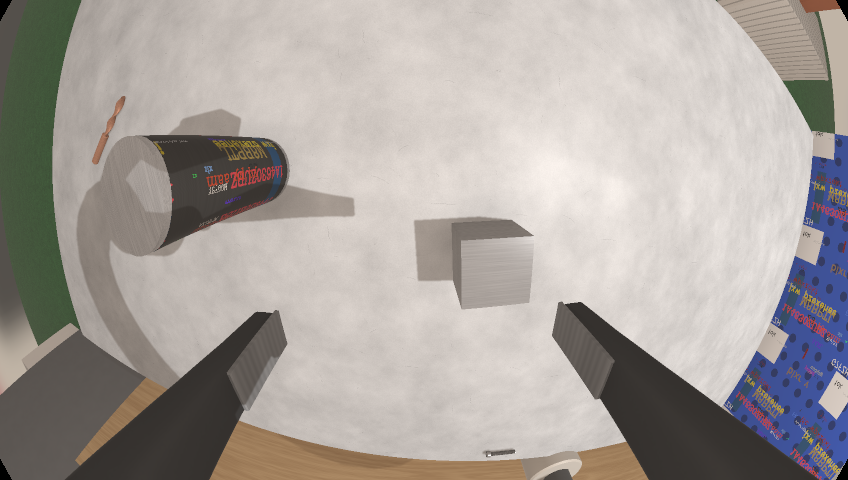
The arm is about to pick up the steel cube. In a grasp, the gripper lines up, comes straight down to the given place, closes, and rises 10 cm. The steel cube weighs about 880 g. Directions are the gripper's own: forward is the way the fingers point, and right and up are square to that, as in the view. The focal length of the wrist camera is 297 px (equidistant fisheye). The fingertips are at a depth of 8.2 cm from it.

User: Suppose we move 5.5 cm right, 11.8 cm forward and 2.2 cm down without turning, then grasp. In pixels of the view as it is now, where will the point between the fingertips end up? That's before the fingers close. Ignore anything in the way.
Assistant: [496, 257]

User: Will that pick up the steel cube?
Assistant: Yes.
